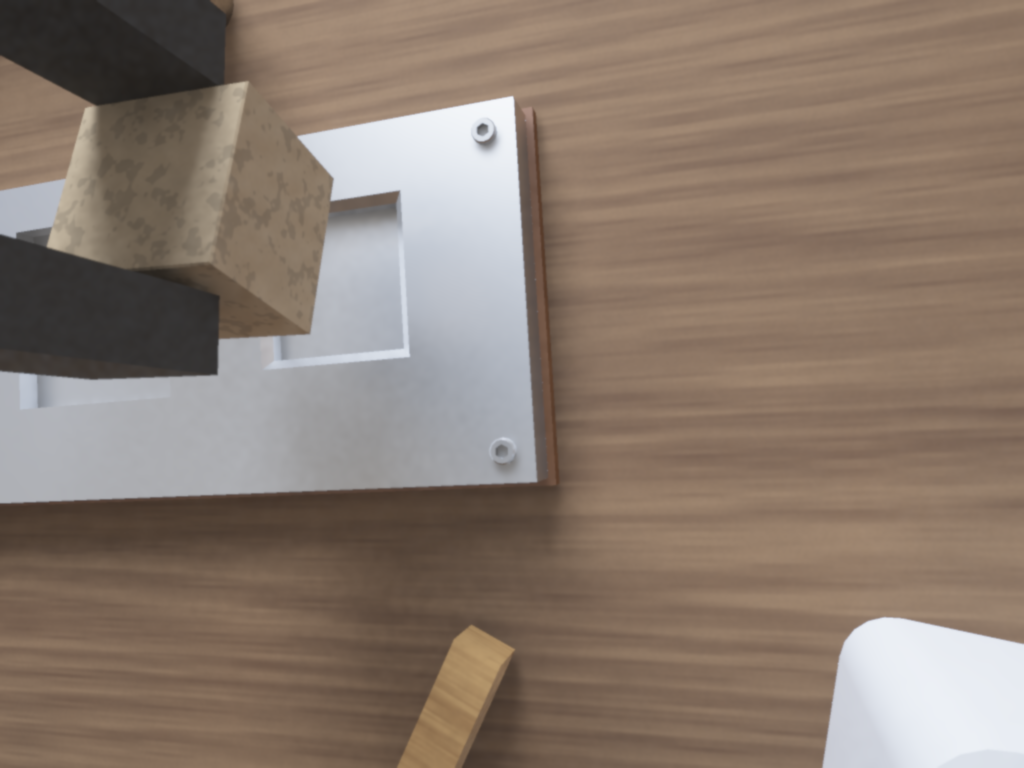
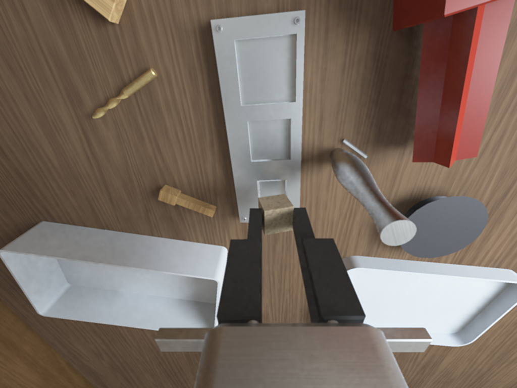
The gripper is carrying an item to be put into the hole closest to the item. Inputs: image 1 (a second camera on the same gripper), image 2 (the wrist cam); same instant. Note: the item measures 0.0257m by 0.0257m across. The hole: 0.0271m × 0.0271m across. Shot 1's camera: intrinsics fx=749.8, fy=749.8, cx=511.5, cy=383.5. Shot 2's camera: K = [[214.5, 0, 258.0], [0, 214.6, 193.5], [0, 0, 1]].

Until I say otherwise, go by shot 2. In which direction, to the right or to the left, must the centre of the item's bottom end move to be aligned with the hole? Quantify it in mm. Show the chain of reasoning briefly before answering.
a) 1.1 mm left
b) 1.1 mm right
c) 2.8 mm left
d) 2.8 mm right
Leading end at x=271, y=207, hole at x=272, y=193
Gap along the axis ≈ 25.4 mm
Pushed straight in, it lands at x=271, y=193
Its miss has a component of 1.1 px to the left
Scale that way ≈ 0.96 px/mm
Offset = 1.1 / 0.96 = 1.1 mm
Final answer: b

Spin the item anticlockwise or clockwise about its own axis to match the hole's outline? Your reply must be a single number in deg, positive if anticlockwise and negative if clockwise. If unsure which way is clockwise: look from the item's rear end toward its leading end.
3

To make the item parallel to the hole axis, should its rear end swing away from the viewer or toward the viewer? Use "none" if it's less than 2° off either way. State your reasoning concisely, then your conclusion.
Leading end at x=271, y=207
20 mm back along its center line: x=278, y=219
If it were straight, that would be at x=271, y=220
The difference has a component of 0.0 px toward the viewer
At about 0.92 px/mm, that's 0.0 / 0.92 = 0.0 mm
Its rear end leans asin(0.0 / 20) = 0° that way
Final answer: none

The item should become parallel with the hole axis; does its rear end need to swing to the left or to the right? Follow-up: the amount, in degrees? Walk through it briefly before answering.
Leading end at x=271, y=207
20 mm back along its center line: x=278, y=219
If it were straight, that would be at x=271, y=220
The difference has a component of 6.3 px to the right
At about 1.16 px/mm, that's 6.3 / 1.16 = 5.4 mm
Its rear end leans asin(5.4 / 20) = 16° that way, so its leading end points to the left
Final answer: 16° left

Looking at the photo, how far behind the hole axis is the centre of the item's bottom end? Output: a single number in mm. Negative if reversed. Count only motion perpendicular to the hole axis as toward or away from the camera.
0.5
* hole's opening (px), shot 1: x=329, y=282
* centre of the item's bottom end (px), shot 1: x=248, y=261
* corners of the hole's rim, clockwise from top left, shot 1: x=263, y=220, x=392, y=200, x=400, y=348, x=268, y=360
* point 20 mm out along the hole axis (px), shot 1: x=266, y=261
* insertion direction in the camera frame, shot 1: [0.27, 0.04, 0.96]
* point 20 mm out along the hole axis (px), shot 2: x=272, y=203
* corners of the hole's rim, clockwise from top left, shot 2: x=258, y=182, x=285, y=181, x=285, y=203, x=260, y=204
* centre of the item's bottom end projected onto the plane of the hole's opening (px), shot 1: x=332, y=287

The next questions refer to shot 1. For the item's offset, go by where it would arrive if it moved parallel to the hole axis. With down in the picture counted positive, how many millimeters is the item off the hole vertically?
0.8 mm

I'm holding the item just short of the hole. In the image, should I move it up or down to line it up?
up
